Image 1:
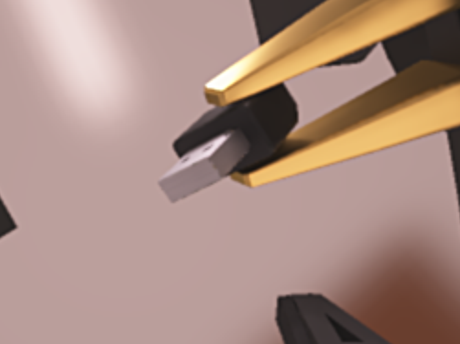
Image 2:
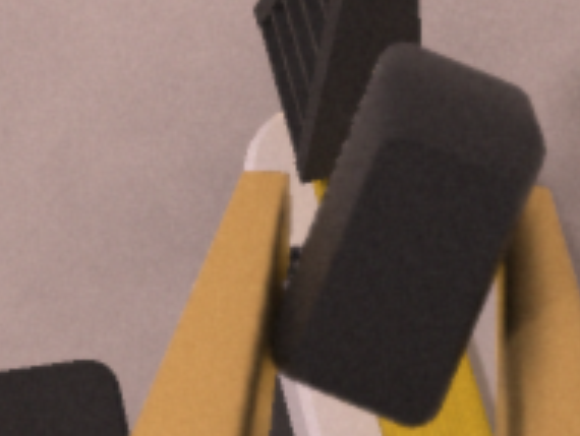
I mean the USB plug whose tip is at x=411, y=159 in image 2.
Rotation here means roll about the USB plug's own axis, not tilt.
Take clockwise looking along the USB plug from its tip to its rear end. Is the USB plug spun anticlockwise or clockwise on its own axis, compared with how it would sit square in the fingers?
Anticlockwise
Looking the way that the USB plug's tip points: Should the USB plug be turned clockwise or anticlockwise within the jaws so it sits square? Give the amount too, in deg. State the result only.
20 degrees anticlockwise
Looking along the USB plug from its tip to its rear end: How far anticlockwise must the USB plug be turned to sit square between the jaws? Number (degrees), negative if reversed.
-20
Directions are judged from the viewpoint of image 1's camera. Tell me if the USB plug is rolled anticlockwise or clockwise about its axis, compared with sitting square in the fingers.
Anticlockwise
